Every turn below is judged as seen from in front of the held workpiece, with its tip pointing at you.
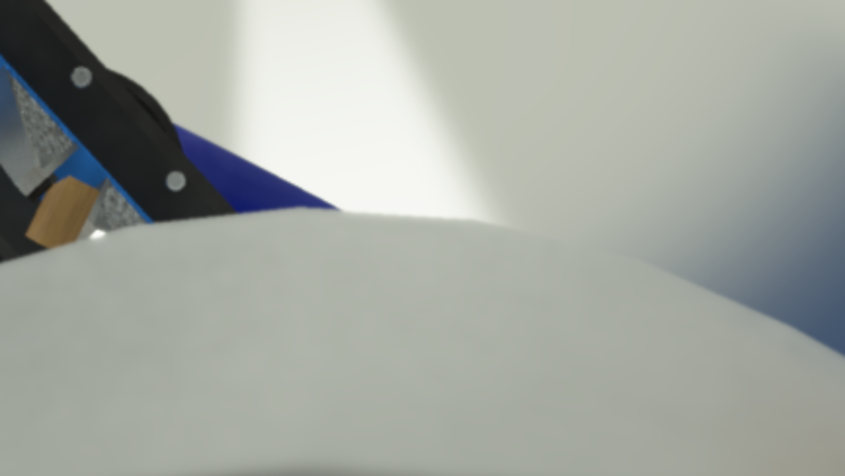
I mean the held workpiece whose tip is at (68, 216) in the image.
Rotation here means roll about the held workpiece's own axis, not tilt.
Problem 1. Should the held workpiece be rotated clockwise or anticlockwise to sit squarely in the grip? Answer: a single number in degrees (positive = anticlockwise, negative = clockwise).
-22

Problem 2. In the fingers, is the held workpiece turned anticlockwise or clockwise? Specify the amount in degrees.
22 deg anticlockwise
